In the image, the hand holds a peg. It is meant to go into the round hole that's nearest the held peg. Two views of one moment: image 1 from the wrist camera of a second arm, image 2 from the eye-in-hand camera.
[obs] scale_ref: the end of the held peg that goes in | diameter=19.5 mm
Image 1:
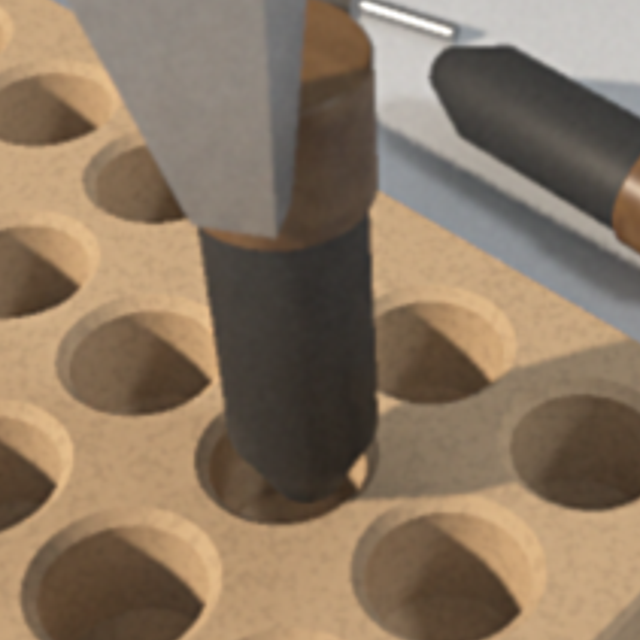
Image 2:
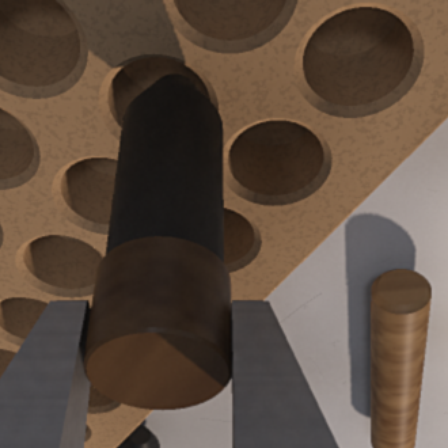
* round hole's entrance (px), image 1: (287, 454)
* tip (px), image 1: (308, 477)
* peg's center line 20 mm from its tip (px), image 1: (299, 375)
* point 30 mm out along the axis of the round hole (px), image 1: (271, 290)
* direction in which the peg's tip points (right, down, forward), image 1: [-0.02, 0.67, 0.74]
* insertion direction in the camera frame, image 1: [-0.02, 0.69, 0.73]
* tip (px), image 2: (174, 93)
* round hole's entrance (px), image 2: (158, 108)
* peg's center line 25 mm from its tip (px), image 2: (170, 175)
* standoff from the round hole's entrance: 0 mm
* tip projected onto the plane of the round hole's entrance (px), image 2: (175, 92)
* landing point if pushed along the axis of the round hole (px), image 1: (308, 478)
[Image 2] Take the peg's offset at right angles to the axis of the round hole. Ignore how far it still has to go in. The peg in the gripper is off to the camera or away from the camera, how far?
To the camera, 5 mm.
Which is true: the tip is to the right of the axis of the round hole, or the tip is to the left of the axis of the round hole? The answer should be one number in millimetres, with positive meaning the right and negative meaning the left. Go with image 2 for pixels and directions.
+3
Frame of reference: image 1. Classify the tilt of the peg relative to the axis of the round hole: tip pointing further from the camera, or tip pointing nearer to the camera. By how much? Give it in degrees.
1.4 deg further
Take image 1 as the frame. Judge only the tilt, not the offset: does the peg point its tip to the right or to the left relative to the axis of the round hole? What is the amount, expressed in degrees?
0.6 deg right
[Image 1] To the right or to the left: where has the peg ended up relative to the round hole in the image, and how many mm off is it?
To the right, 3 mm
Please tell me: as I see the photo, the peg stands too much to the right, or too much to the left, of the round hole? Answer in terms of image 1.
Too much to the right
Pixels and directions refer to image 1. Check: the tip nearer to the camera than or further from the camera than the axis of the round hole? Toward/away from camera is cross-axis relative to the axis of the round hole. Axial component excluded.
nearer
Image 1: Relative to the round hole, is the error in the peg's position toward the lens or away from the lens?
Toward the lens
